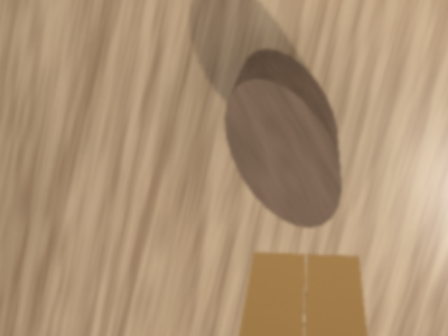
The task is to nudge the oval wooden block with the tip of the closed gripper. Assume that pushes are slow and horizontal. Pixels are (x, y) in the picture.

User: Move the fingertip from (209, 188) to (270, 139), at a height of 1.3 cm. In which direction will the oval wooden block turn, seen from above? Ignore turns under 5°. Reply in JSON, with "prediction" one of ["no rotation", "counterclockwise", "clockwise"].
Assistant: {"prediction": "no rotation"}
